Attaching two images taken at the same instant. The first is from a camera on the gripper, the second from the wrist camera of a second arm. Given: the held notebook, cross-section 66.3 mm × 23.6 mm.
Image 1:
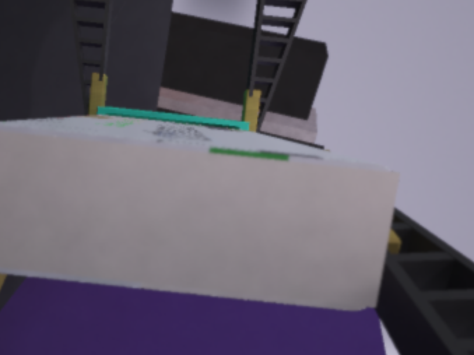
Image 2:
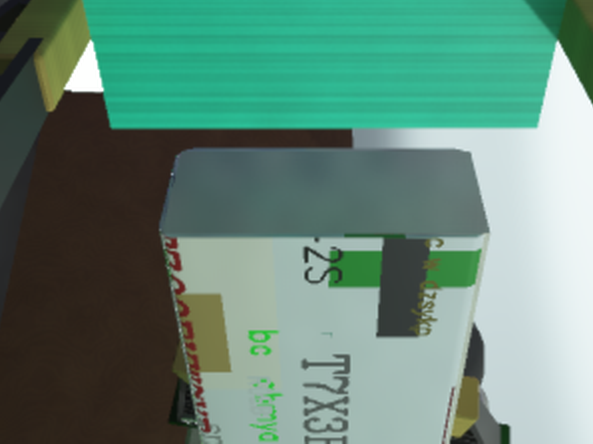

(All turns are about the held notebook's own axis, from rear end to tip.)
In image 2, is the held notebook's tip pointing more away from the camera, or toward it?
toward

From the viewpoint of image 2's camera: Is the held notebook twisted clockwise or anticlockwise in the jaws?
anticlockwise
